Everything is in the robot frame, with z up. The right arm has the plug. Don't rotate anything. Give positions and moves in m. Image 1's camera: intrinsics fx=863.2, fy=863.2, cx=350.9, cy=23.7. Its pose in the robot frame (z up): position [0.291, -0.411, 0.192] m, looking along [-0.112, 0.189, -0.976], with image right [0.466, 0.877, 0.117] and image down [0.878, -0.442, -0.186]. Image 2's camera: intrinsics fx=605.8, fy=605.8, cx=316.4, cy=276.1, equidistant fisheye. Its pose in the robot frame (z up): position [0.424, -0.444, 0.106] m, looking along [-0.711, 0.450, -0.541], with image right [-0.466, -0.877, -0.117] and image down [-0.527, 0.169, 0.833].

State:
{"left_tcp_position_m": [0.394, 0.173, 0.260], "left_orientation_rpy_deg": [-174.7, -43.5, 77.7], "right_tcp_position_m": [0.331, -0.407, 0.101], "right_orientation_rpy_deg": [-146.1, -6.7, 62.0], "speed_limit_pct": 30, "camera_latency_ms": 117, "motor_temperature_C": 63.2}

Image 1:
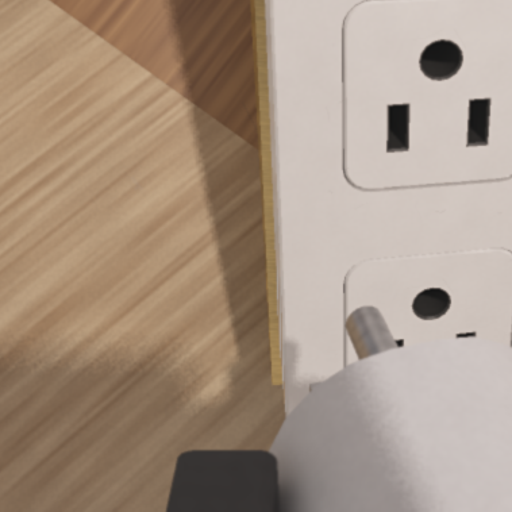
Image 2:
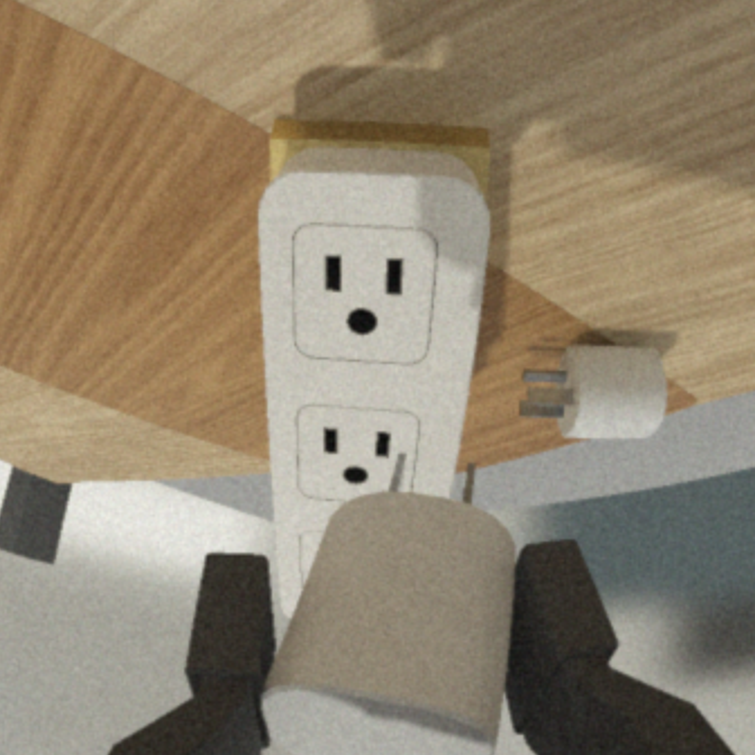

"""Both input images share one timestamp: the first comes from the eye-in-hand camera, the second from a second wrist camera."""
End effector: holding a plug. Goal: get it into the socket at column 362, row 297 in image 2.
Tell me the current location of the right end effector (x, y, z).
[0.331, -0.407, 0.101]

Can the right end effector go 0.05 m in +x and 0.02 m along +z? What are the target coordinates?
[0.381, -0.407, 0.121]

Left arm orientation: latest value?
[-174.7, -43.5, 77.7]
